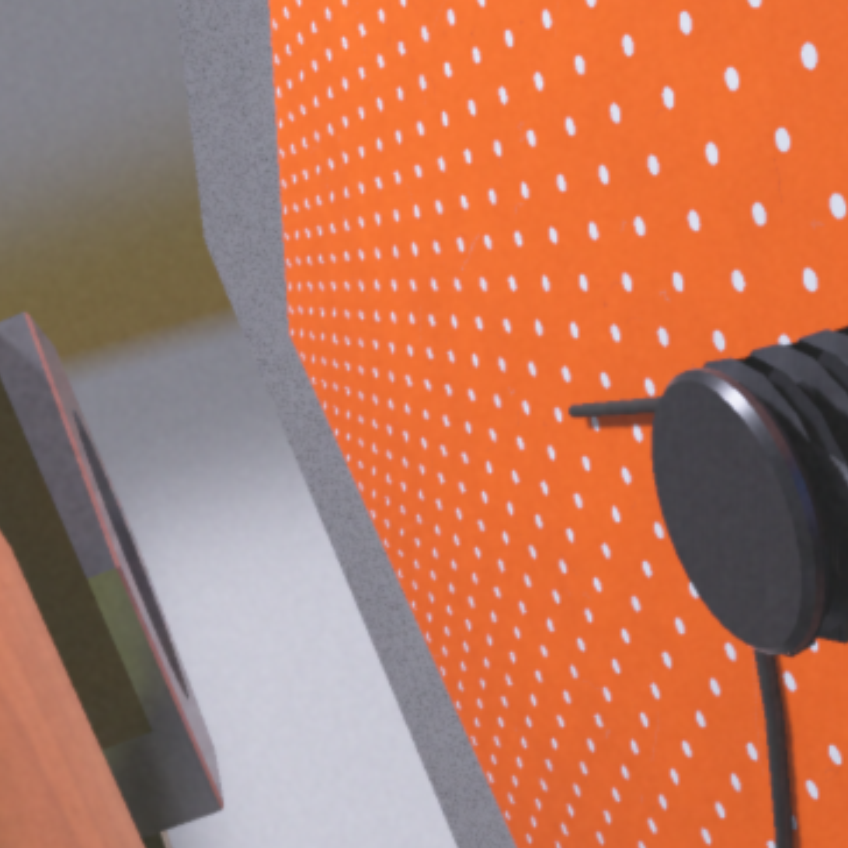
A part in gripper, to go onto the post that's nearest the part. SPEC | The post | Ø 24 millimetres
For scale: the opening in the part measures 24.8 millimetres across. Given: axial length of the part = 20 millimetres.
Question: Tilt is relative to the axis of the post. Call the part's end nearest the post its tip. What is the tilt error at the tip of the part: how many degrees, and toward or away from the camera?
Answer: 4° toward the camera

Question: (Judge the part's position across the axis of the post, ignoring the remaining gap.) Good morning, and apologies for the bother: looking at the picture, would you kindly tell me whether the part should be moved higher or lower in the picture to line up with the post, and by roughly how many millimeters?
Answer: Lower, by 9.5 mm

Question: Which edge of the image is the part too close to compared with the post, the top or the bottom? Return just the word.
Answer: top

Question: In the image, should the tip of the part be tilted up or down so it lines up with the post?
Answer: down

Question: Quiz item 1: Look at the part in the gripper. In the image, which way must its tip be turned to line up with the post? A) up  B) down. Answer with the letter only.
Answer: B

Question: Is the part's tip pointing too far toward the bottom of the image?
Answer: No

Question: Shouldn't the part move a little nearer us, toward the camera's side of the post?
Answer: No
